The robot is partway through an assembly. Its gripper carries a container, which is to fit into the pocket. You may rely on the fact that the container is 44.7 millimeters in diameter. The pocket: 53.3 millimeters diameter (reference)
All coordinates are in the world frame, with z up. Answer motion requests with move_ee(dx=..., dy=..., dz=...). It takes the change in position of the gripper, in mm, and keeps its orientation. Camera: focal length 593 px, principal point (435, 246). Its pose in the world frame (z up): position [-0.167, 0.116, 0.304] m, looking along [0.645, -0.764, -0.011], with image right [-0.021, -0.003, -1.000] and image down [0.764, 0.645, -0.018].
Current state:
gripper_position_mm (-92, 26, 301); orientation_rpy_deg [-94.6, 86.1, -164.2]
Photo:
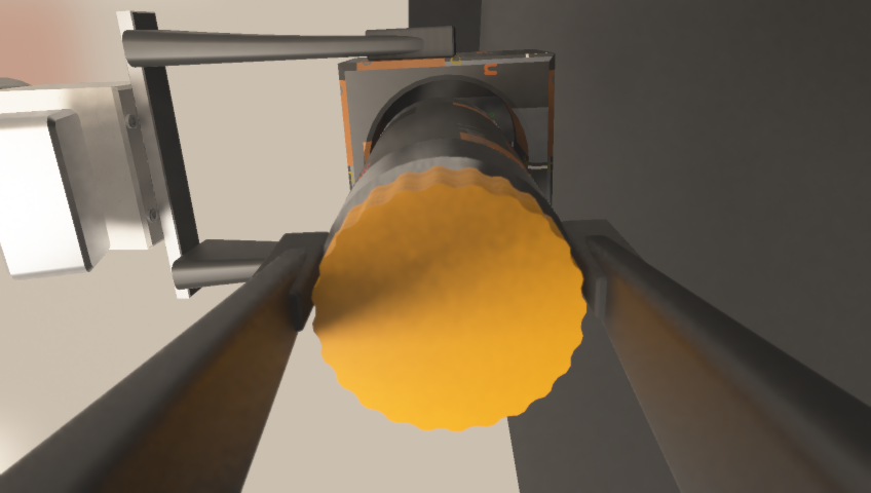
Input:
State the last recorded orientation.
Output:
[-94.6, 86.1, -164.2]

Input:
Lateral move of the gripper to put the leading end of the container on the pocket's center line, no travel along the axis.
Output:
move_ee(dx=-1, dy=0, dz=-2)
